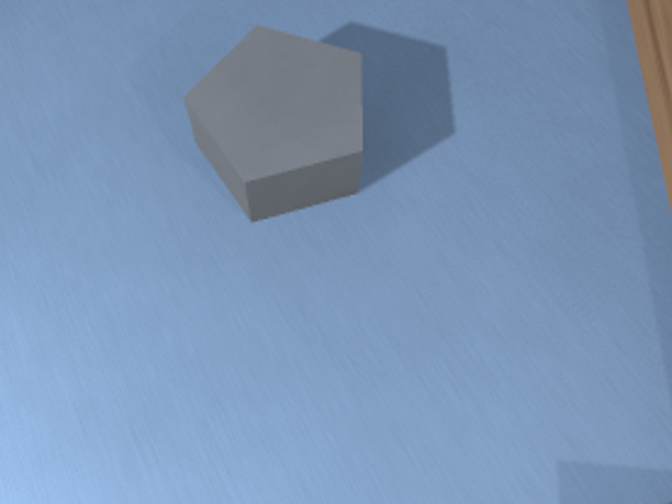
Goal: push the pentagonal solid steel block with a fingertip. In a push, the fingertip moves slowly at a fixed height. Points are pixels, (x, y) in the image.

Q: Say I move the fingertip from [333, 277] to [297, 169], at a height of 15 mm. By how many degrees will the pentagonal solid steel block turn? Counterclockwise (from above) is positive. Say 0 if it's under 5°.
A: 0
